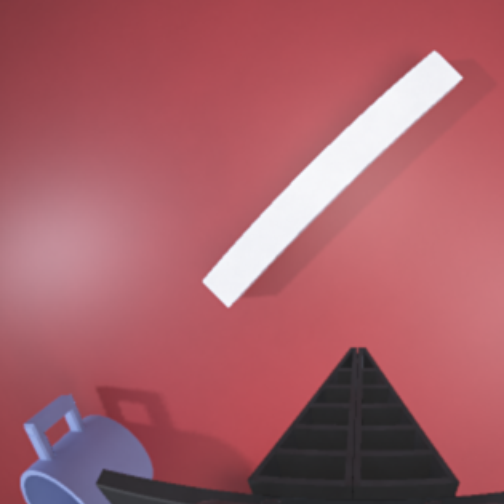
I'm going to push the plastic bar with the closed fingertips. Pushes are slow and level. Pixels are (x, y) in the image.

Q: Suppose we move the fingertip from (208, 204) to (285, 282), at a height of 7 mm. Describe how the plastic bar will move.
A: It slides, and turns counterclockwise by about 25° (seen from above).
